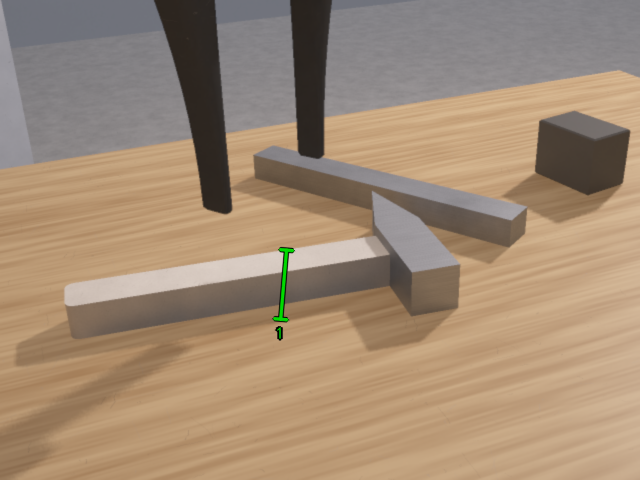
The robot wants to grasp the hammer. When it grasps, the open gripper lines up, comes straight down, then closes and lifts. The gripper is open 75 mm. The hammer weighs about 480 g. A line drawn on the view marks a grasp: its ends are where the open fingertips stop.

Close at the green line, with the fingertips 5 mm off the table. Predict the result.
It swings in the fingers, since they grip too far from its center of mass.
